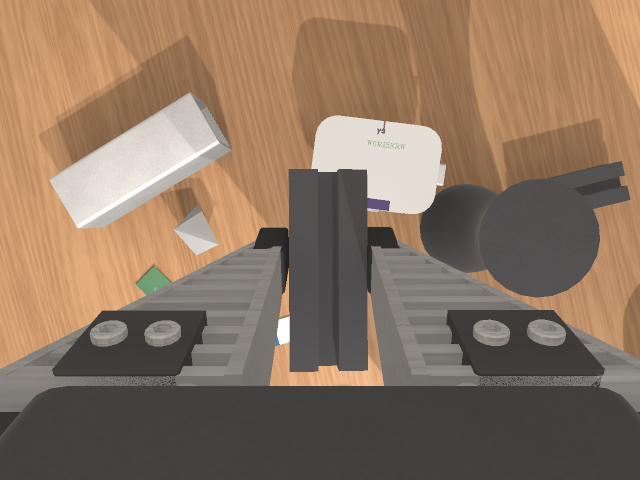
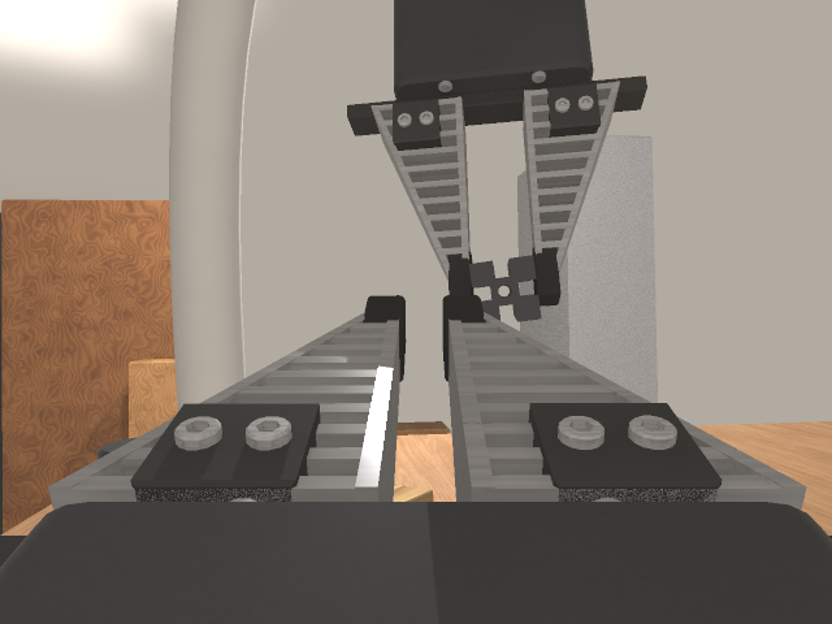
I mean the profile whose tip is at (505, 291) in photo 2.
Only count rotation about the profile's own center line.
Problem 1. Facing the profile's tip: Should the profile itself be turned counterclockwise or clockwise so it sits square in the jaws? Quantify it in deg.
clockwise, 4°
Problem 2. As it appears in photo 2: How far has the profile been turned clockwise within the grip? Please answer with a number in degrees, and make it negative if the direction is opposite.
-4
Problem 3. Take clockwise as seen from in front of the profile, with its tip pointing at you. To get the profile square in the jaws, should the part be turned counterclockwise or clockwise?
clockwise
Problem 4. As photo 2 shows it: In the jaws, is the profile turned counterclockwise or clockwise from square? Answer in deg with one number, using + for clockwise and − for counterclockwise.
-4
